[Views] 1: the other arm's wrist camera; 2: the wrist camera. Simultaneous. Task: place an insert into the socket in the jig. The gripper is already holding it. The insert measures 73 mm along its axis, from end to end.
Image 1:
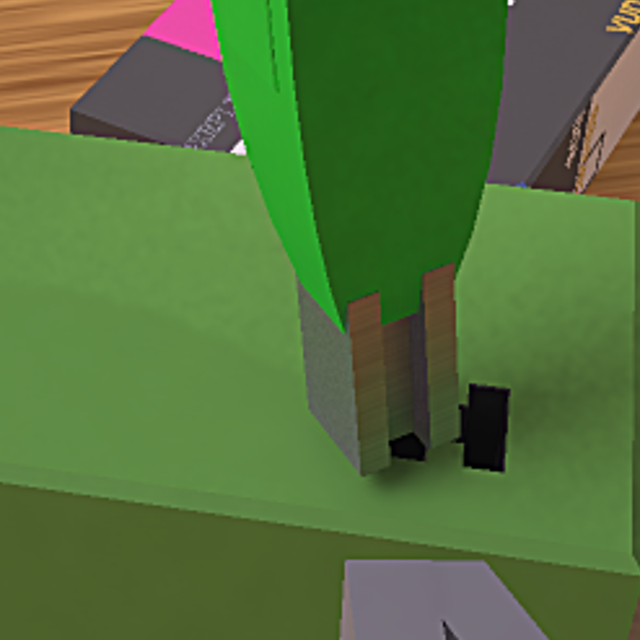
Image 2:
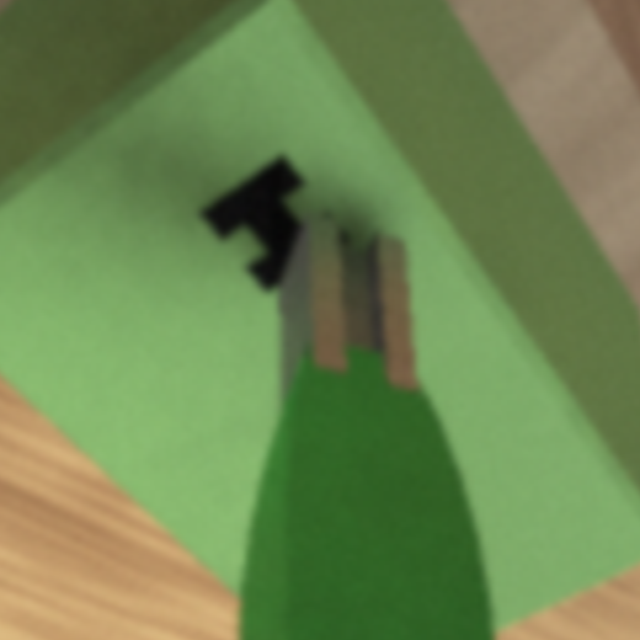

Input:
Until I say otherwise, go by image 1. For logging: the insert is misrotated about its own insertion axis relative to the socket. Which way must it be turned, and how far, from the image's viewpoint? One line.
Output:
clockwise 34 degrees

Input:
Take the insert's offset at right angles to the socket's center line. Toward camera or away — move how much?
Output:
2 mm away from the camera.

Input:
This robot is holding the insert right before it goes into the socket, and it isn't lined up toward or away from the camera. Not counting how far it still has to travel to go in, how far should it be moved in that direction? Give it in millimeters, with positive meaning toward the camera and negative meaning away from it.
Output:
-2 mm

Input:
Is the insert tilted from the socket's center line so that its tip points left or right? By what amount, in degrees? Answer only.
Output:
Right, 8°

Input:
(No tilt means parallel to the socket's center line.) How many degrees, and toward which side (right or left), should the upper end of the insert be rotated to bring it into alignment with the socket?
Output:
8° to the right

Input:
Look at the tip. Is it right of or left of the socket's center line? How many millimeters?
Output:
Left, 3 mm

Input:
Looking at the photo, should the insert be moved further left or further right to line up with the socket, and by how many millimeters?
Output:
Further right, 3 mm
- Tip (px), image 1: [383, 426]
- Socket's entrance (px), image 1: [447, 421]
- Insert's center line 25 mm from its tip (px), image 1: [358, 50]
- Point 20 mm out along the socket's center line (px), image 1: [492, 145]
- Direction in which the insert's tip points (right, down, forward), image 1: [0.15, 0.77, 0.63]
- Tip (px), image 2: [340, 263]
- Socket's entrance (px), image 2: [274, 226]
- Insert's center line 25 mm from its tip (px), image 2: [358, 590]
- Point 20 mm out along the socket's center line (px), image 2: [255, 440]
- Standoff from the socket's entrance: 1 mm
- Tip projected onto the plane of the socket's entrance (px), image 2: [341, 250]
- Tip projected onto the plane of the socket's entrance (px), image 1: [381, 443]
